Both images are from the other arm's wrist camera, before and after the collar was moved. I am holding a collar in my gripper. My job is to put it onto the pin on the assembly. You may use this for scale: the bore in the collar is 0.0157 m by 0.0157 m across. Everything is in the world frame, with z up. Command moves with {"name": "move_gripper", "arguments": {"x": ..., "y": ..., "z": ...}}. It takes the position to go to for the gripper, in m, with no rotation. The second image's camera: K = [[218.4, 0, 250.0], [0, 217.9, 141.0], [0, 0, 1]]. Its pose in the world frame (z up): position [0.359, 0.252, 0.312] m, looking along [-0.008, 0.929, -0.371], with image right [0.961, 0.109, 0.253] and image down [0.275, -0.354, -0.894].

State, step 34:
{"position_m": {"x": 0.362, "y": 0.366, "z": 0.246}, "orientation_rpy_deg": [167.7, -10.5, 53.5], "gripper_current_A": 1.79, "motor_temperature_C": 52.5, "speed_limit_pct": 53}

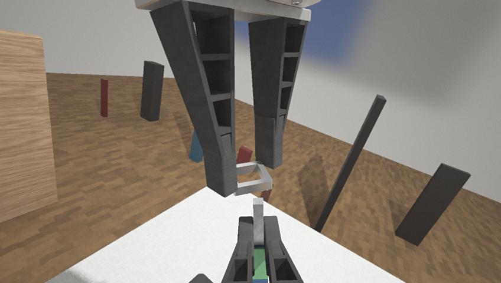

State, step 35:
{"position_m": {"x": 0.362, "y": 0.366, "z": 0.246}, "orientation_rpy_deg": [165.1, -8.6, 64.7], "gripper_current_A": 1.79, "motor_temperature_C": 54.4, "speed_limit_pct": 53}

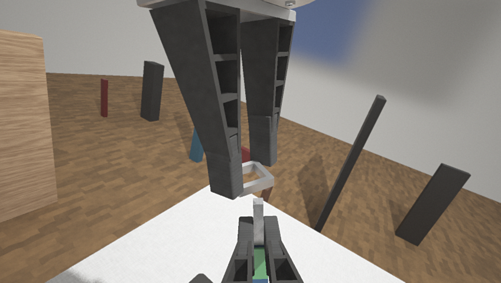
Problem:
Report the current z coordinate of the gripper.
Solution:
0.246

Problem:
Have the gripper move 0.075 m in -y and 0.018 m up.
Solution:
{"name": "move_gripper", "arguments": {"x": 0.362, "y": 0.291, "z": 0.264}}
